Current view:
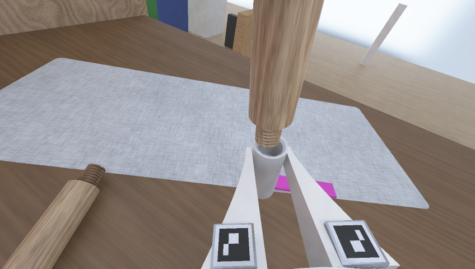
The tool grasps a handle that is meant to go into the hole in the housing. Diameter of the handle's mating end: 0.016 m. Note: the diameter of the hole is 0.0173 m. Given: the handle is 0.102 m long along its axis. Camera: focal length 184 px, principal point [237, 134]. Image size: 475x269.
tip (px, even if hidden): [267, 139]
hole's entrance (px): [270, 144]
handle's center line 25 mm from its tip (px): [271, 108]
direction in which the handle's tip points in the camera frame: [0.02, 0.69, 0.72]
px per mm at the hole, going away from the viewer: 1.1
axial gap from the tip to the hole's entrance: 6.1 mm
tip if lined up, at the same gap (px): [271, 138]
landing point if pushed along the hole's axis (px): [265, 145]
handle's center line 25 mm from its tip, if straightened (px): [273, 108]
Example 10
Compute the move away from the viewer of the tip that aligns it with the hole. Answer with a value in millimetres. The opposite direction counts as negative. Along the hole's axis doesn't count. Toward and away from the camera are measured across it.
+1.6
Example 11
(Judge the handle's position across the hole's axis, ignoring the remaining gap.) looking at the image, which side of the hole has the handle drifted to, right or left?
left
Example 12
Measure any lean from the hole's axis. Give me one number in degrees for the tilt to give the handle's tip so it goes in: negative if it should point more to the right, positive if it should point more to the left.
+2.0°
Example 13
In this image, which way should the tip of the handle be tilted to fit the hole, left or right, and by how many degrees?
Left, 2.0 degrees
